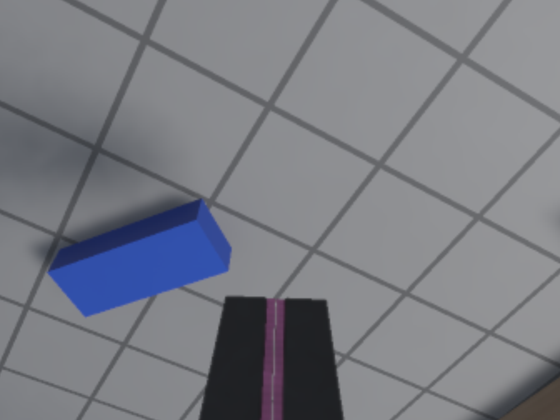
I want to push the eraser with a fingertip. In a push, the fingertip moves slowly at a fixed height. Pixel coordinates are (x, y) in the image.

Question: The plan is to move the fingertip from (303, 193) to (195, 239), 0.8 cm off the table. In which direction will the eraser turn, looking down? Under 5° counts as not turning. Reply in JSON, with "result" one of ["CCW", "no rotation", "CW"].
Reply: {"result": "no rotation"}
